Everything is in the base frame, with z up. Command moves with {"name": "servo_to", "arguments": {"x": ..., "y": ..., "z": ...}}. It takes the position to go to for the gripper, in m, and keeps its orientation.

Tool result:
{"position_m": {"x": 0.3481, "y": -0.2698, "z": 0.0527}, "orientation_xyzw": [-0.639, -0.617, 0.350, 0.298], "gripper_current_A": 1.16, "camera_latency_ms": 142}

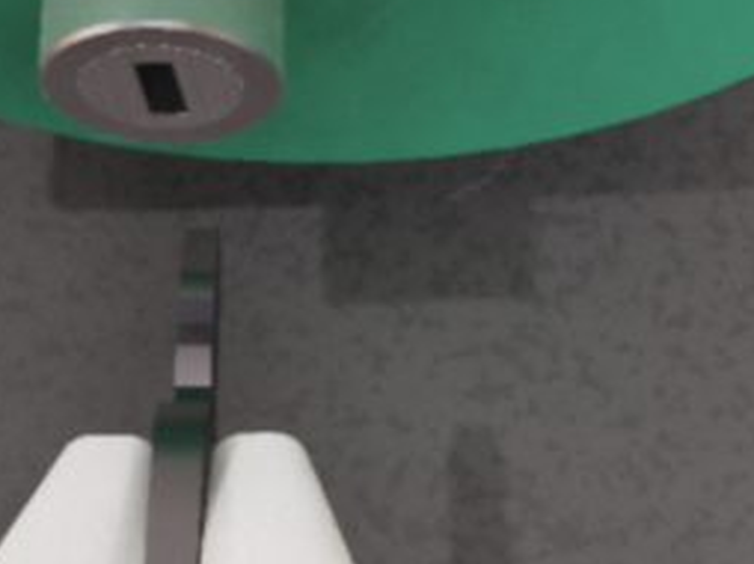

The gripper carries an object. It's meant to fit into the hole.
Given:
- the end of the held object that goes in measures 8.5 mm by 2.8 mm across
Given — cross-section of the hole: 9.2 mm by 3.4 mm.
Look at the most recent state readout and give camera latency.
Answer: 142 ms
